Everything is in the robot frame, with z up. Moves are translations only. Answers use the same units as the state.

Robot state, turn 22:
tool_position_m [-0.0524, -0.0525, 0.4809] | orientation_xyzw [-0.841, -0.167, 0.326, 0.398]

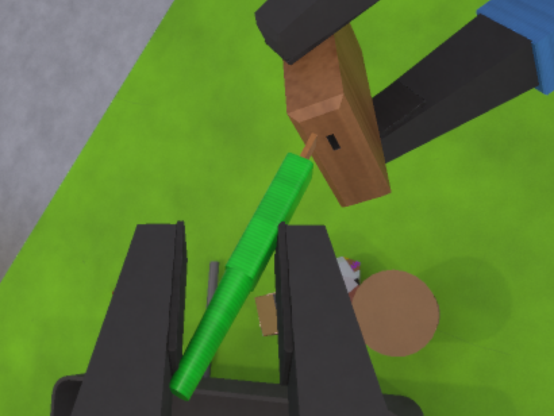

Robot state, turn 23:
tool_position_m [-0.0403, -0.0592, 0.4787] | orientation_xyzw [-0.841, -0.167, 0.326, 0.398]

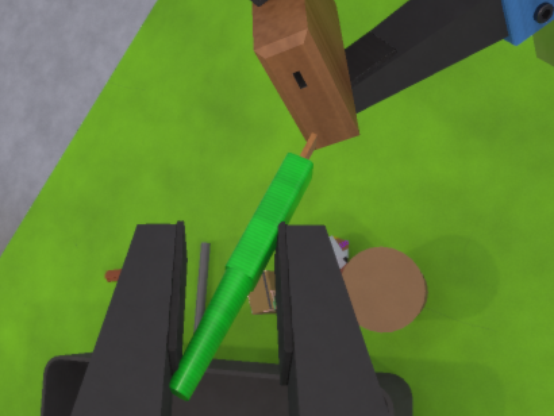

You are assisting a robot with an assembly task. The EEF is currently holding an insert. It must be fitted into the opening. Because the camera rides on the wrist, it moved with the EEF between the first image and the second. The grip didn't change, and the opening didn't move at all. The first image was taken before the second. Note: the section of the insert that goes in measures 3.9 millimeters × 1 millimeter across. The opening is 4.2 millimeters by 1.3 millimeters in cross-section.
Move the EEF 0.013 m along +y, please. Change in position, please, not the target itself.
[0.0000, 0.0130, 0.0000]
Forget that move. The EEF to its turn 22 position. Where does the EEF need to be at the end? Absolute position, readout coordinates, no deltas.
[-0.0524, -0.0525, 0.4809]
